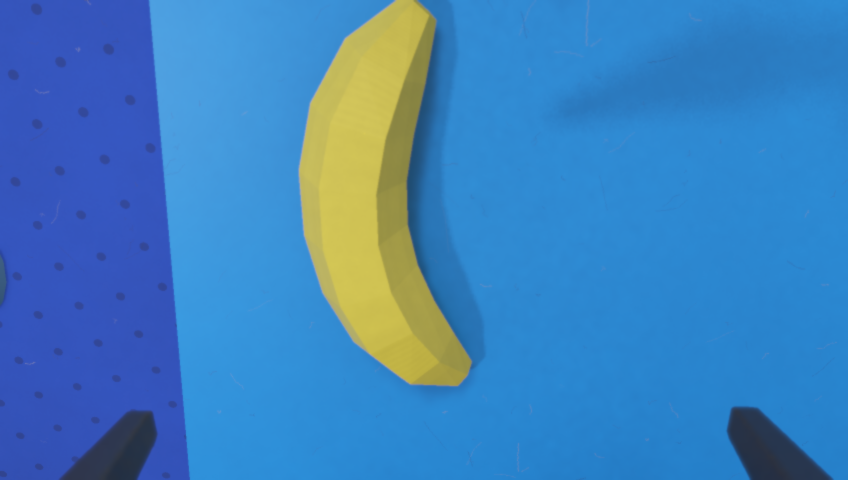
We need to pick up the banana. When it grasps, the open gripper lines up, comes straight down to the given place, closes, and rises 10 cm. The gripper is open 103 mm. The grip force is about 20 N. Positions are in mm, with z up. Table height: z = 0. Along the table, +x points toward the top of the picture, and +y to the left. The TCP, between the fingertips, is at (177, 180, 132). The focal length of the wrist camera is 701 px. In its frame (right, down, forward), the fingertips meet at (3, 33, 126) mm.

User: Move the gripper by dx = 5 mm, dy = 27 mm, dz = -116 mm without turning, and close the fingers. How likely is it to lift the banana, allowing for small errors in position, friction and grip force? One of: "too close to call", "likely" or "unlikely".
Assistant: too close to call
